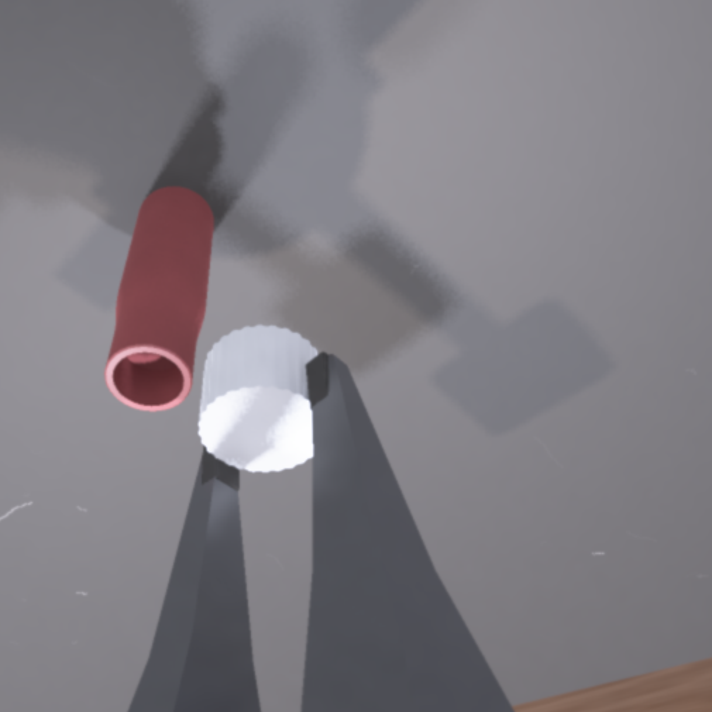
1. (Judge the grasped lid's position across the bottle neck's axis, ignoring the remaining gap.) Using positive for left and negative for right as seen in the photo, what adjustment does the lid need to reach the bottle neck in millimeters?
+27.6 mm

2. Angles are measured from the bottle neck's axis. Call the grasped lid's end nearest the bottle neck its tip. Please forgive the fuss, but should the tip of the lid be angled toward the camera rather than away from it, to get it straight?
No

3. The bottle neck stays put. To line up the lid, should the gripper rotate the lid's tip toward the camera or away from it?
Rotate the tip 3° away from the camera.

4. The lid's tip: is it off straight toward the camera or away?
Toward, by 3°.

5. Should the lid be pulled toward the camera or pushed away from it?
pushed
